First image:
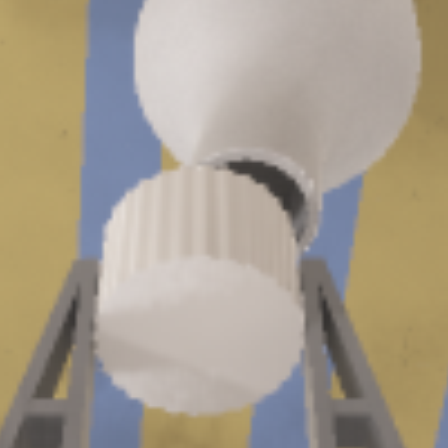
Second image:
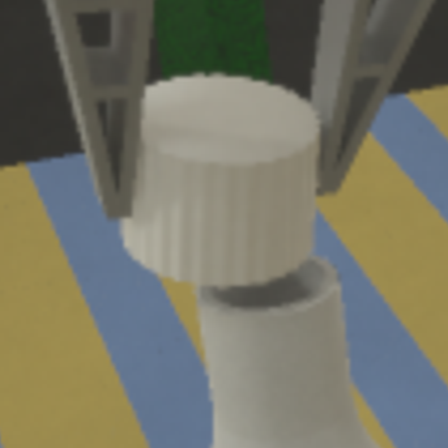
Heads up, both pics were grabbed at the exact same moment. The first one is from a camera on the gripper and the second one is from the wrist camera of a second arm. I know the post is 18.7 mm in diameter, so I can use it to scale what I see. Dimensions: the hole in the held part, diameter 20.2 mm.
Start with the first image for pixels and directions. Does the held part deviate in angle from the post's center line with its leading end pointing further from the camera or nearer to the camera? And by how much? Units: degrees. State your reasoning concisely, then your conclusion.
Leading end at (199, 244)
10 mm back along its center line: (199, 297)
If it were straight, that would be at (188, 287)
The difference has a component of 7.9 px further from the camera
At about 7.24 px/mm, that's 7.9 / 7.24 = 1.1 mm
Its back end leans asin(1.1 / 10) = 6° that way, so its leading end points nearer to the camera
So: 6° nearer
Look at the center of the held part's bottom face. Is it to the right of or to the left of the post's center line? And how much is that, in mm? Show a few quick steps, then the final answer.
Leading end at (199, 244), post at (249, 212)
Gap along the axis ≈ 8.0 mm
Pushed straight on, it lands at (207, 213)
Its miss has a component of 41.4 px to the left
Scale that way ≈ 7.6 px/mm
Offset = 41.4 / 7.6 = 5.4 mm
So: 5.4 mm left
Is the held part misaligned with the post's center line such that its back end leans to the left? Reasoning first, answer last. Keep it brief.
Leading end at (199, 244)
10 mm back along its center line: (199, 297)
If it were straight, that would be at (188, 287)
The difference has a component of 12.3 px to the right
At about 8.56 px/mm, that's 12.3 / 8.56 = 1.4 mm
Its back end leans asin(1.4 / 10) = 8° that way, so its leading end points to the left
So: no
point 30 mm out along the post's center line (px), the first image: (226, 349)
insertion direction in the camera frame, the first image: [0.11, -0.38, 0.92]
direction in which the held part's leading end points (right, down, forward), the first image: [-0.02, -0.50, 0.87]
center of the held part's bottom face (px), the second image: (218, 237)
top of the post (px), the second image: (267, 280)
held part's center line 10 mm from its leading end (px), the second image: (221, 168)
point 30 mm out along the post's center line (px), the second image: (237, 65)
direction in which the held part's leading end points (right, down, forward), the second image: [-0.16, 0.82, 0.54]
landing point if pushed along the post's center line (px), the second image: (227, 292)
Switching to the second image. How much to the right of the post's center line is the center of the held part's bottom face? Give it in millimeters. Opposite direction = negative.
-5.3
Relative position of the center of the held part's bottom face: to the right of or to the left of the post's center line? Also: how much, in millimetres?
5.3 mm left
